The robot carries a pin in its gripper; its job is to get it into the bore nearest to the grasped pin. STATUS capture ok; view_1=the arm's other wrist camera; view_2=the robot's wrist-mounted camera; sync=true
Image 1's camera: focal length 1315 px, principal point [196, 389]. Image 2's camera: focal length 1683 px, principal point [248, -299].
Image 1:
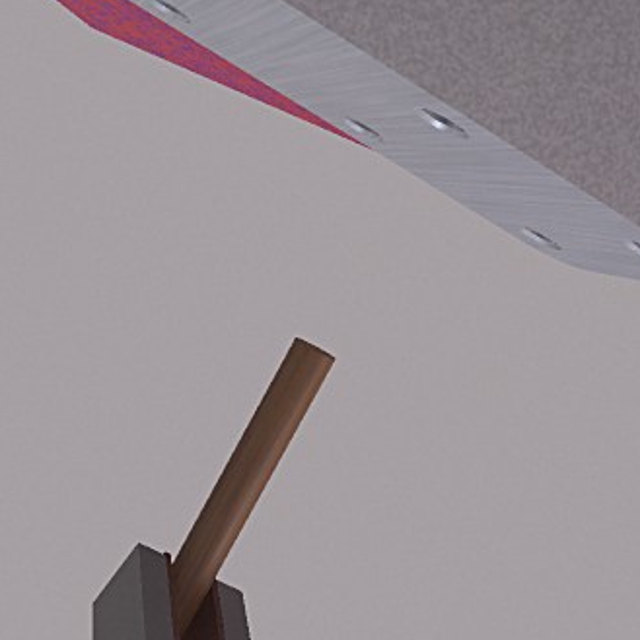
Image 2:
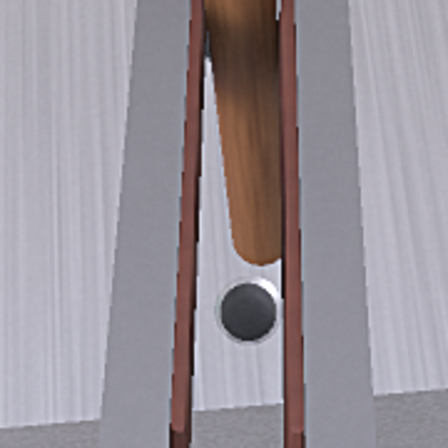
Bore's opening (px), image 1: [441, 123]
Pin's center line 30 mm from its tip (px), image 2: [246, 72]
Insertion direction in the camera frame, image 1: [0.49, -0.87, -0.07]
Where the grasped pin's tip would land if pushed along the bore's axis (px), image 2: [257, 336]
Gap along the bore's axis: 30.1 mm
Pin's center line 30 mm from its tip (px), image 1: [195, 567]
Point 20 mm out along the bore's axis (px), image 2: [250, 245]
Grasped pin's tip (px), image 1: [315, 348]
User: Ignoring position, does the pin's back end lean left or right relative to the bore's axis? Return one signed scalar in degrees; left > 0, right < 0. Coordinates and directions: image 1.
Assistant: -1
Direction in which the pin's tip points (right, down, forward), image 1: [0.46, -0.87, -0.16]
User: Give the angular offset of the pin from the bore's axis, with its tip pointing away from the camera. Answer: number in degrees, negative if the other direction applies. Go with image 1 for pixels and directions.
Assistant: -5
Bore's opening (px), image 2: [248, 310]
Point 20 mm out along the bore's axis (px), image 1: [356, 273]
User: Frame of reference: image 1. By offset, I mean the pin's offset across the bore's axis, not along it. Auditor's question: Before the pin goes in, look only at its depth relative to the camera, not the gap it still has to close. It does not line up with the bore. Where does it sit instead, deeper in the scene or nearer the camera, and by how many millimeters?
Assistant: Nearer the camera, 2.8 mm
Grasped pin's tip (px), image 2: [261, 237]
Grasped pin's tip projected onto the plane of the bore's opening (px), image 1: [445, 119]
